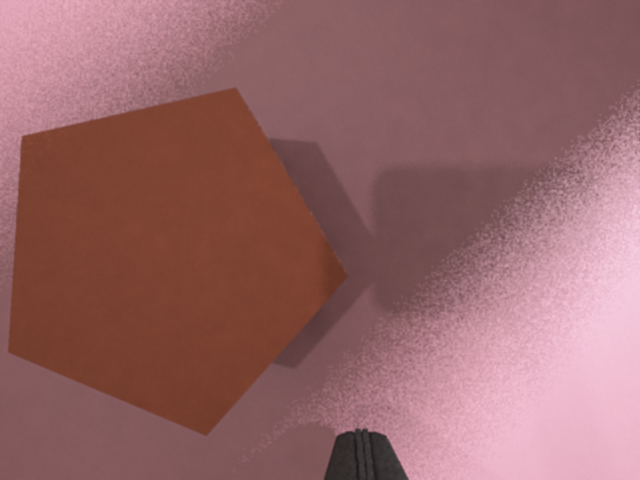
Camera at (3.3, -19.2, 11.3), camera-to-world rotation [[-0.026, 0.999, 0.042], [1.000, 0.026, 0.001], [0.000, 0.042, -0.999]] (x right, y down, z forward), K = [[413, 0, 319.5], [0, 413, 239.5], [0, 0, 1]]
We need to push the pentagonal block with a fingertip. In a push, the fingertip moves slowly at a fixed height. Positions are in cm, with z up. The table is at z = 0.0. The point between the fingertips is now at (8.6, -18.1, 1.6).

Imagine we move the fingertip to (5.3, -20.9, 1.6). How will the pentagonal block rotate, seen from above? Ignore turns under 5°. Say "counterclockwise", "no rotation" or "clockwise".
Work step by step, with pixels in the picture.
The push goes from (360, 445) to (247, 305).
In the picture, it goes mostly up.
The center of mass is at (199, 251). Projected to the push's height, it's at (205, 249).
The push's line passes through the center of mass.
Pushing up, through the center of mass, slides it with almost no turn.
Answer: no rotation

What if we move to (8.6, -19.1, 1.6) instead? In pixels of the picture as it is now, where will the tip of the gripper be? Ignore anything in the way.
(318, 444)

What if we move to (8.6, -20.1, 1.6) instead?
(276, 442)

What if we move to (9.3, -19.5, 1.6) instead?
(300, 472)
